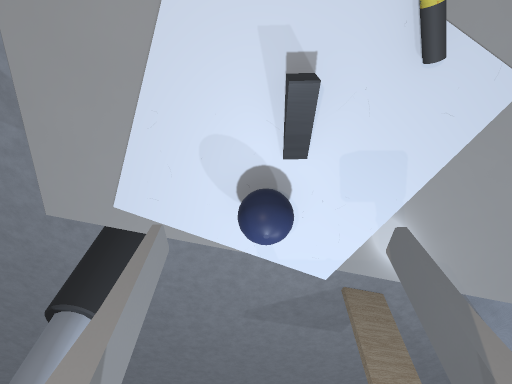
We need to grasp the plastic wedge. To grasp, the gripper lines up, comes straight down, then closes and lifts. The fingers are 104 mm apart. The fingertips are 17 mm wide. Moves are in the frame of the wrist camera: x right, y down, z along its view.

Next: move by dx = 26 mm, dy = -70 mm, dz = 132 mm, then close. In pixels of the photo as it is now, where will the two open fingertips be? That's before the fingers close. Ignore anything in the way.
(239, 140) and (347, 141)

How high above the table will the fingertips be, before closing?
8 mm

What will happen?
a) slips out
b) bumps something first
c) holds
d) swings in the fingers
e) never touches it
c
